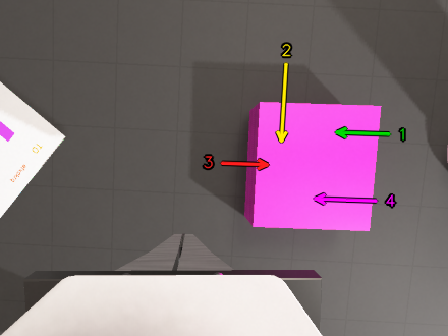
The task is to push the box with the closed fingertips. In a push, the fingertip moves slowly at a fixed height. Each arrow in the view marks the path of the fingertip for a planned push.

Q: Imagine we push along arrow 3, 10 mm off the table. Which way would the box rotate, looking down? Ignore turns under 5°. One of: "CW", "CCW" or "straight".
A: straight
